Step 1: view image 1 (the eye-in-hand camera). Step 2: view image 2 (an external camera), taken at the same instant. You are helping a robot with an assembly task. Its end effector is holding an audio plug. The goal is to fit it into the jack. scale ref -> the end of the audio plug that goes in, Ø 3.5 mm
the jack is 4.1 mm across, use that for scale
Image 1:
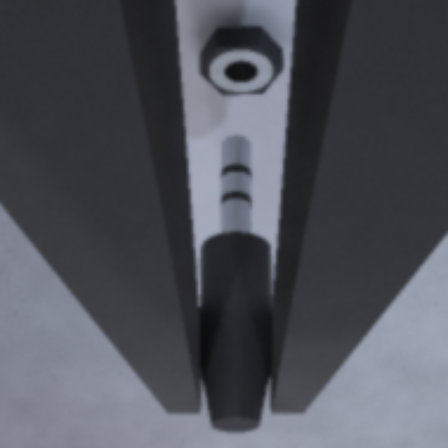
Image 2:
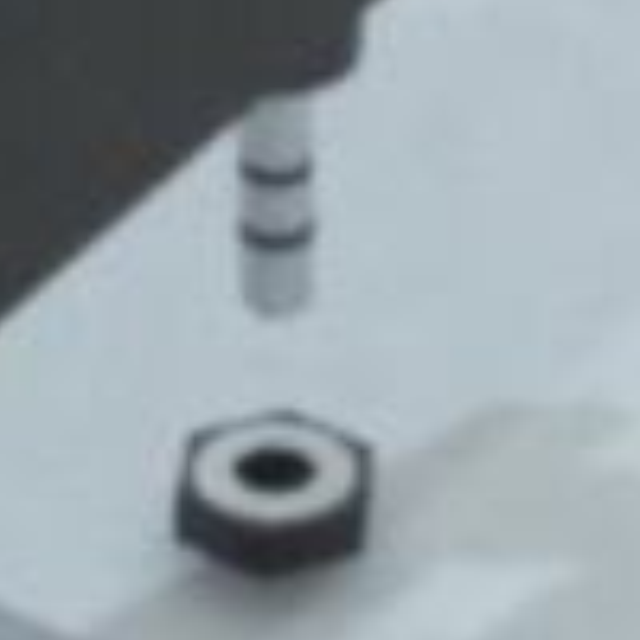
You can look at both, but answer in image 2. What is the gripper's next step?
Shift the audio plug 0.9 mm to the far side. Then slide it straight in.
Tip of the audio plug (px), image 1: x=236, y=141
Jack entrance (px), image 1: x=241, y=71
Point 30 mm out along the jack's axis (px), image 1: x=241, y=303
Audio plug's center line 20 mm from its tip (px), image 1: x=235, y=298
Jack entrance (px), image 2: x=274, y=470
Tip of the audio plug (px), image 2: x=276, y=305
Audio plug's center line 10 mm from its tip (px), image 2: x=275, y=124
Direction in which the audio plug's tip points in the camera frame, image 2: [-0.06, 0.83, 0.56]
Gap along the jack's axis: 10.0 mm
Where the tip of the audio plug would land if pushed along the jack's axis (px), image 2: x=274, y=481
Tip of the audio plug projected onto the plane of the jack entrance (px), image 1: x=236, y=67
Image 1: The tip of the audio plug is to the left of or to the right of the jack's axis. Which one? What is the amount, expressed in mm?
Left, 0.6 mm
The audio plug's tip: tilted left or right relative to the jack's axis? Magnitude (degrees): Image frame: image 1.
0°
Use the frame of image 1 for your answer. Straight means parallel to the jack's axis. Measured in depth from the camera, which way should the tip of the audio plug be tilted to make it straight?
Toward the camera
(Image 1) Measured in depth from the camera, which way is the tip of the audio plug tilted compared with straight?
Away from the camera
